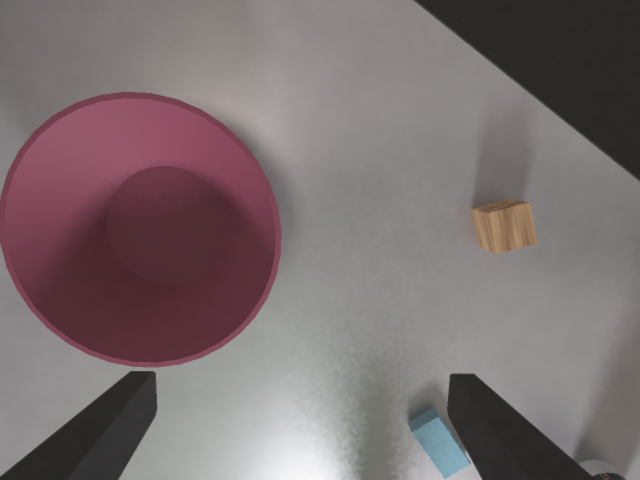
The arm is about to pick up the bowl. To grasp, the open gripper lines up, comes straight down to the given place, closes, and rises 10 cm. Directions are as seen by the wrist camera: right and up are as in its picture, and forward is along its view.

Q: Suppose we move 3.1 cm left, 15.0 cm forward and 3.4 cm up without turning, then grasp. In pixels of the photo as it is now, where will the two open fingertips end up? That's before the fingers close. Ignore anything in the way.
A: [197, 257] and [332, 259]

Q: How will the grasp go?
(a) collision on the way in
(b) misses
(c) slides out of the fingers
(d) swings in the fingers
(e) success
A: d
